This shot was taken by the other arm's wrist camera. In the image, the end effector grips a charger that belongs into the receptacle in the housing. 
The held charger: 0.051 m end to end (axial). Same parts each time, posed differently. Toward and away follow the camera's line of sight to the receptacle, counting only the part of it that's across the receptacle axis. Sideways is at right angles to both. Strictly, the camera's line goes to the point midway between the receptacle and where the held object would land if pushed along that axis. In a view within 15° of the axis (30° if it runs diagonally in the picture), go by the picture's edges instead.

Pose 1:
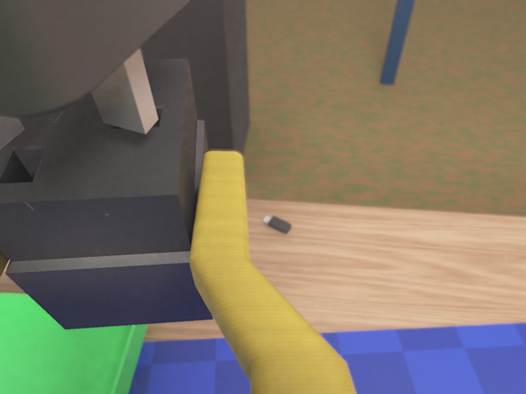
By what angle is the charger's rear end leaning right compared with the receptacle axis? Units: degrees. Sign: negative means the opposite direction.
0
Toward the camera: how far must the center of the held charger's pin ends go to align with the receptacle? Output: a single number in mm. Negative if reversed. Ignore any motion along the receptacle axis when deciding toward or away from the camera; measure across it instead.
-4.1
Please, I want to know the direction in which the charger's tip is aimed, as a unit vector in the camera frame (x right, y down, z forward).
[-0.01, 0.64, 0.77]

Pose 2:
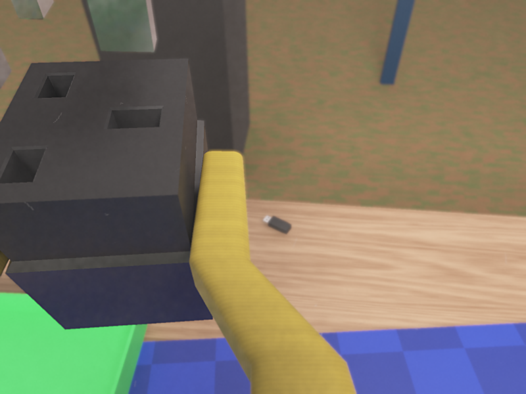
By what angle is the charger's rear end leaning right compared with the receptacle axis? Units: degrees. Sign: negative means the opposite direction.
+3
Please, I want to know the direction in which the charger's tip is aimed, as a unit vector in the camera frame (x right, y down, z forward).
[-0.07, 0.64, 0.76]

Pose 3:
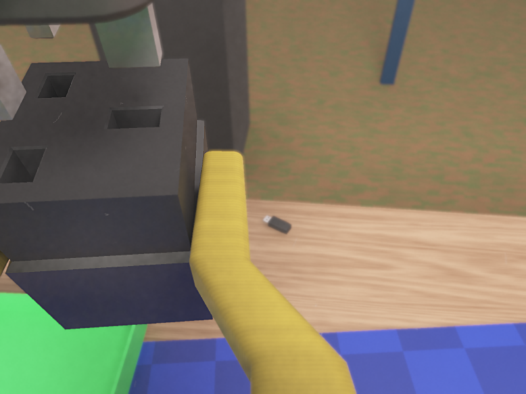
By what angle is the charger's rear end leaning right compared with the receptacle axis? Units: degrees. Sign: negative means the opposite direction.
0
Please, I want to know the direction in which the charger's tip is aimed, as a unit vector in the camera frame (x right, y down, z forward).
[-0.02, 0.63, 0.78]
